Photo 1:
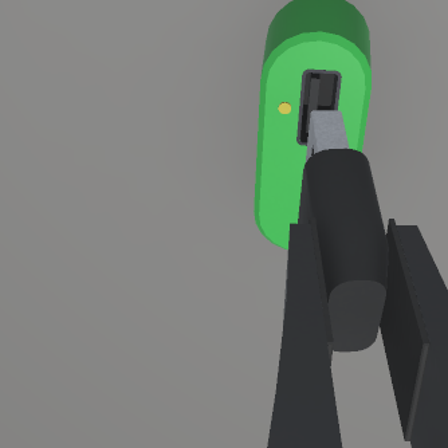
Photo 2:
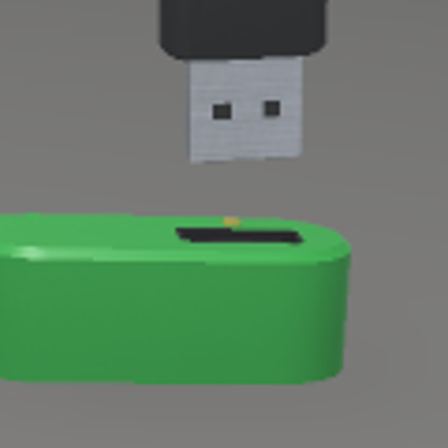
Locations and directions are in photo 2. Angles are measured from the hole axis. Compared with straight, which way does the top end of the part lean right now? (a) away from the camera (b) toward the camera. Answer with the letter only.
b

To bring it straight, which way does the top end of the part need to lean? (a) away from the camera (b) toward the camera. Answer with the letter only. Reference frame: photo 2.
a

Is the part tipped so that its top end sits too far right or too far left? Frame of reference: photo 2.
left

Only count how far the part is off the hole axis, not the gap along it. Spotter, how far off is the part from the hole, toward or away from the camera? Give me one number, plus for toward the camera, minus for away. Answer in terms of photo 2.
+1 mm
